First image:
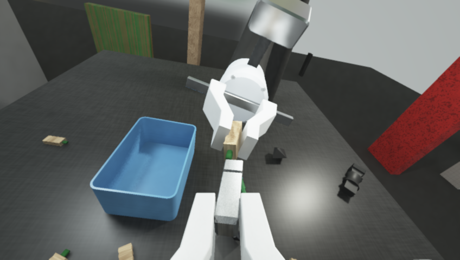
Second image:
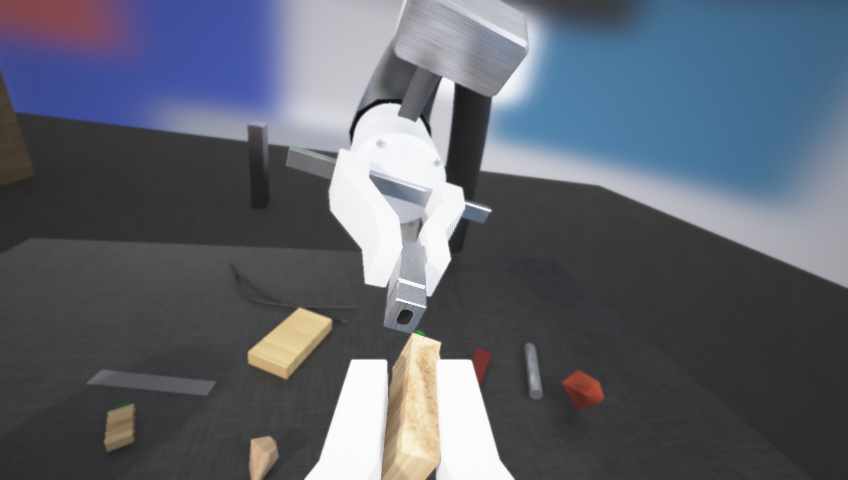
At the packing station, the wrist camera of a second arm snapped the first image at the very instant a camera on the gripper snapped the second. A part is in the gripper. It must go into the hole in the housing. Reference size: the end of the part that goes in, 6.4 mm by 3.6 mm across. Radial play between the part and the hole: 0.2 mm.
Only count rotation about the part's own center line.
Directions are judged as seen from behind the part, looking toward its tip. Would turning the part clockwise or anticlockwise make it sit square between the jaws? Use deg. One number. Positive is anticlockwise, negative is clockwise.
22

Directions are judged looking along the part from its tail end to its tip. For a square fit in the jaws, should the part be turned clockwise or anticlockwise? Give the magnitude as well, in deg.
anticlockwise, 22°

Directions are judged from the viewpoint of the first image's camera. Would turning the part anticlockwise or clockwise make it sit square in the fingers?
clockwise

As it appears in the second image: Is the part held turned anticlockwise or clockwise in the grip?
clockwise
